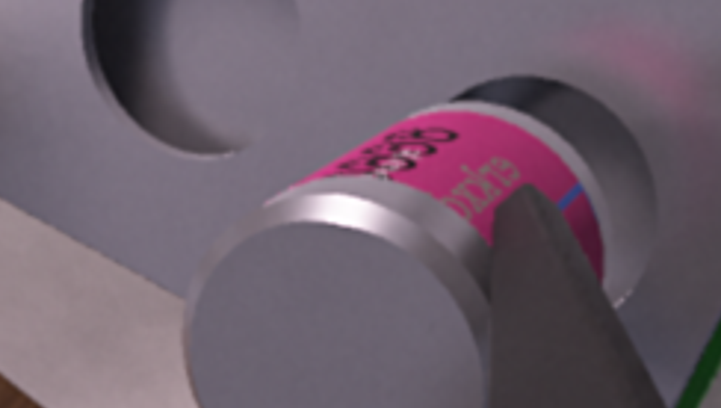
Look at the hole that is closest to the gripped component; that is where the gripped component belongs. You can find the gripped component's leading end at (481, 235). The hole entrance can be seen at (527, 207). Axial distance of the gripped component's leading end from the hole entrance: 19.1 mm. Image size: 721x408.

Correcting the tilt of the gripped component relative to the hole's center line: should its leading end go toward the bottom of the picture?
yes
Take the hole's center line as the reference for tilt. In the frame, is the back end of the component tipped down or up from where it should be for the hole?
down
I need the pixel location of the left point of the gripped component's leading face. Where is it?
(367, 225)
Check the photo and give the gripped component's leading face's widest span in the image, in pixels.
246 px
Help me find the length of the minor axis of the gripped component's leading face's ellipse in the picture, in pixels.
222 px
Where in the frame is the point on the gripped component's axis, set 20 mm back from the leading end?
(429, 283)
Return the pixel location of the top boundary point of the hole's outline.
(529, 75)
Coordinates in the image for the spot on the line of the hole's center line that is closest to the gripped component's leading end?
(484, 240)
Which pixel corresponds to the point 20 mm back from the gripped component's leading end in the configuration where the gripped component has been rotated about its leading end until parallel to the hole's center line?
(427, 275)
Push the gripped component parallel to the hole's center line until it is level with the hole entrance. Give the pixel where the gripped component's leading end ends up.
(525, 203)
